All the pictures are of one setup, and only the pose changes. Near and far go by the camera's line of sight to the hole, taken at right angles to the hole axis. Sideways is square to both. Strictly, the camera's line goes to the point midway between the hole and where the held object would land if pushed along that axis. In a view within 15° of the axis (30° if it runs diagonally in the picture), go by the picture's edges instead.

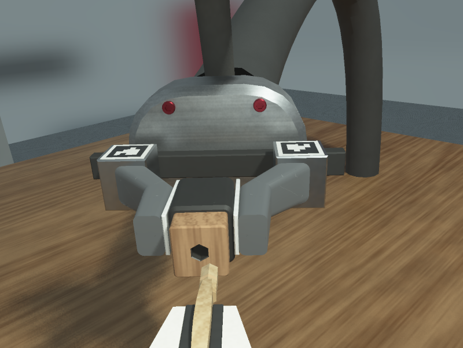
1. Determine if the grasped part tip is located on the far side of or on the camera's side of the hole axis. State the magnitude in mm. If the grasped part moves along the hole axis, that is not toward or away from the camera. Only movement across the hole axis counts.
0.7 mm to the far side
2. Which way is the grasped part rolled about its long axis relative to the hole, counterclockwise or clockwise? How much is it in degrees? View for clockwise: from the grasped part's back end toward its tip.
0 degrees
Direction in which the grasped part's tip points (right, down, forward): [0.01, -0.38, 0.92]
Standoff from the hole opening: 5.7 mm

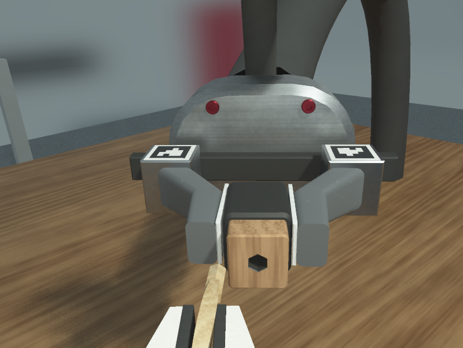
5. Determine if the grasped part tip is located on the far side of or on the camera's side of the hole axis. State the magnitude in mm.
2.7 mm to the far side
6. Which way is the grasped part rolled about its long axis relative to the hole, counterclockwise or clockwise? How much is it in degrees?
9 degrees clockwise
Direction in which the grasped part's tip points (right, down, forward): [0.10, -0.38, 0.92]
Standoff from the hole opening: 0.2 mm

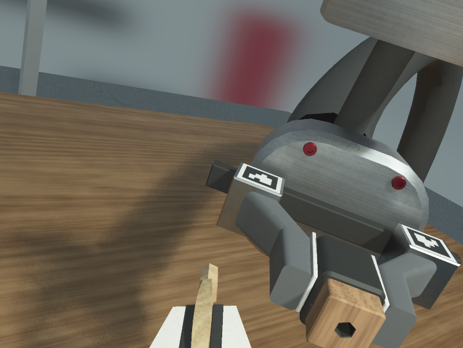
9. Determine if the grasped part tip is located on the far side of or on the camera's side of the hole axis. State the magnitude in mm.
13.1 mm to the camera's side
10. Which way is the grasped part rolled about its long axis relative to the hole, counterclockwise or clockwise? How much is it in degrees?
20 degrees counterclockwise
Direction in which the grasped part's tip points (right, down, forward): [0.01, -0.38, 0.92]
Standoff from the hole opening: 0.4 mm

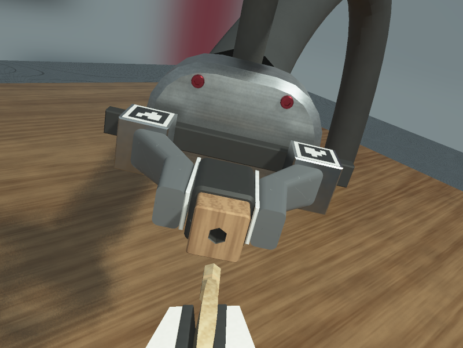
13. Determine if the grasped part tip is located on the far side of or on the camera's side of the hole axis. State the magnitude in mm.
3.1 mm to the far side
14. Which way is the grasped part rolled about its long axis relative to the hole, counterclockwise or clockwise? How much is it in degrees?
1 degree counterclockwise
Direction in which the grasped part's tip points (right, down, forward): [0.03, -0.39, 0.92]
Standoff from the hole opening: 9.6 mm

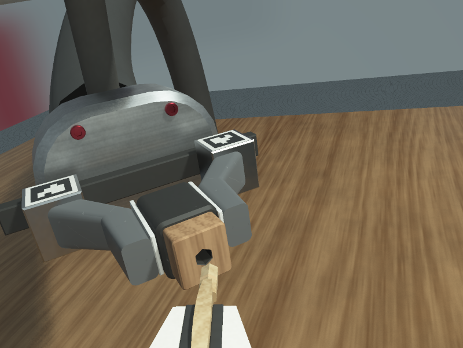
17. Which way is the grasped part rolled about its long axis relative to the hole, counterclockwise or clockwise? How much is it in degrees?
6 degrees clockwise
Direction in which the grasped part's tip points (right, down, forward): [0.01, -0.38, 0.92]
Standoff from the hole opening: 5.8 mm

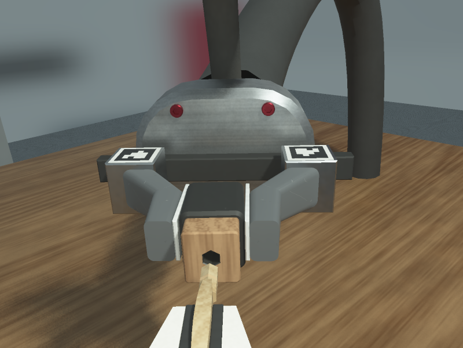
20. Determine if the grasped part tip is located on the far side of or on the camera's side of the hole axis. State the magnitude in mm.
0.0 mm
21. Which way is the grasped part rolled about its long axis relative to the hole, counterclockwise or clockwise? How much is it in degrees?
0 degrees
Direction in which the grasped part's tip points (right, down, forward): [0.01, -0.38, 0.92]
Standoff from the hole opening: 4.8 mm
